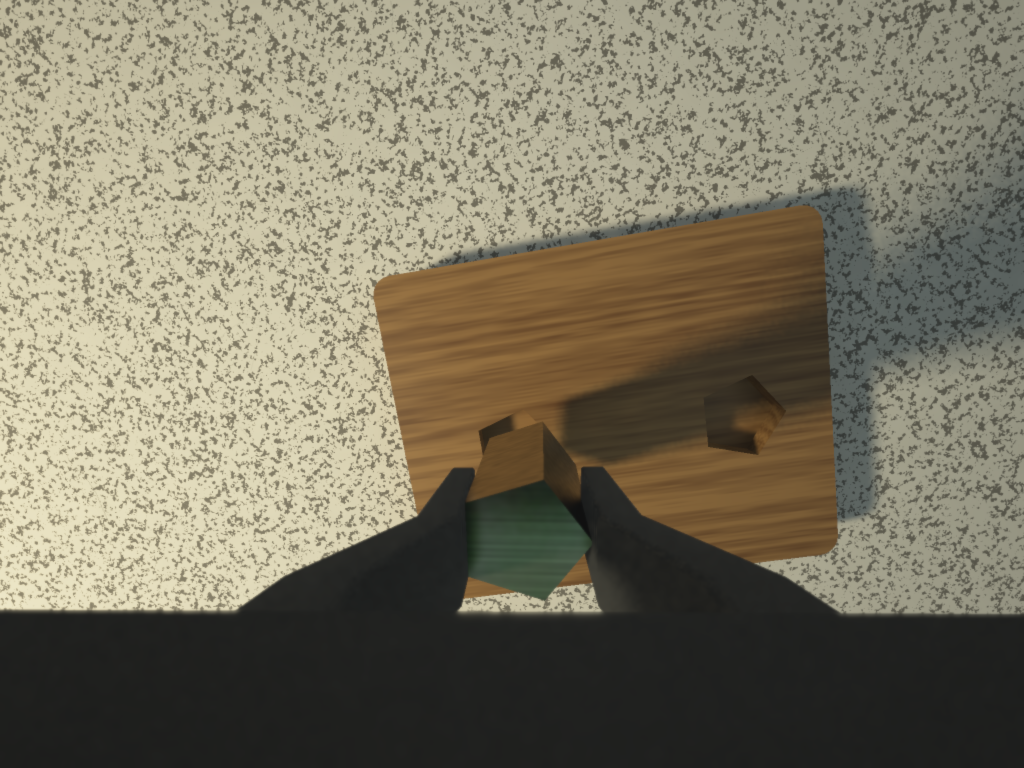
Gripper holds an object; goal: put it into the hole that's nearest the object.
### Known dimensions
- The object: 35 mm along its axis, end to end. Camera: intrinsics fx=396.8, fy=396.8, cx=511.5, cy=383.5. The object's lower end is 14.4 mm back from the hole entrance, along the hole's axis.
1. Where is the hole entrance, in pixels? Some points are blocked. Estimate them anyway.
(516,449)
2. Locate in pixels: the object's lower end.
(528,464)
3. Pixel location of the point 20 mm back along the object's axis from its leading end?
(525,500)
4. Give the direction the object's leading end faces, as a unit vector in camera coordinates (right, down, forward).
[0.07, -0.19, 0.98]
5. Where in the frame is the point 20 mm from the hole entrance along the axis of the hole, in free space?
(514,474)
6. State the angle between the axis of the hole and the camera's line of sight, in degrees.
18
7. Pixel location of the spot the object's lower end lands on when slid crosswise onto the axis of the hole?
(514,466)
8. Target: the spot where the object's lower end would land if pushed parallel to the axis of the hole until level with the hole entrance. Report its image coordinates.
(528,447)
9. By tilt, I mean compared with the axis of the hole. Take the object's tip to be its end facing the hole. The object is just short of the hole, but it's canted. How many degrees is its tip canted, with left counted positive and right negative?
-2°
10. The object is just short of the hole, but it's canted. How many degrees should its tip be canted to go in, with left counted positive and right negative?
+2°
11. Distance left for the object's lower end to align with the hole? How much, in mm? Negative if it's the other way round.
3.6
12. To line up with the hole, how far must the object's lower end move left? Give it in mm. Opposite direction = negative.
3.6
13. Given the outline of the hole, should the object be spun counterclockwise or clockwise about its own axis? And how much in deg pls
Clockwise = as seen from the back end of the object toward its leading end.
8 deg counterclockwise
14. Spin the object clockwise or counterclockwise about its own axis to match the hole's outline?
Counterclockwise
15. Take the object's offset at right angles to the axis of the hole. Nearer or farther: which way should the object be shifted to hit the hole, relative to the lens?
Farther
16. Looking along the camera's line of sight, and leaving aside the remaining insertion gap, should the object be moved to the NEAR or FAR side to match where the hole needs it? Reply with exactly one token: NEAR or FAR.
FAR
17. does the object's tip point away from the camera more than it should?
no
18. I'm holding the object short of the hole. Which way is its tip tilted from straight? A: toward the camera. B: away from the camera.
A
